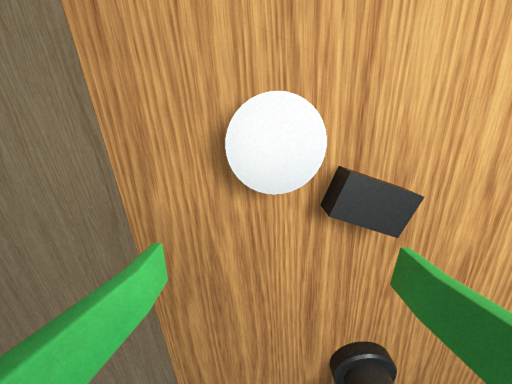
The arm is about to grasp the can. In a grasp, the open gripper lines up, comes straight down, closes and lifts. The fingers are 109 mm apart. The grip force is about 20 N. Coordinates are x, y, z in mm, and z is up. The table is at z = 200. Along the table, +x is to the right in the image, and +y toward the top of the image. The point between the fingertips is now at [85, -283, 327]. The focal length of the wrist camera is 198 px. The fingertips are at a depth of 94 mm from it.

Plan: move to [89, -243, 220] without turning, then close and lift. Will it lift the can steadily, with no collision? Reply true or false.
true

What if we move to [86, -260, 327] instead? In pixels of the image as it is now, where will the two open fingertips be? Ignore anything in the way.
[159, 219] and [408, 223]

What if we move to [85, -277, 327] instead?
[163, 251] and [397, 255]

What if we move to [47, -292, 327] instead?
[91, 277] and [310, 281]
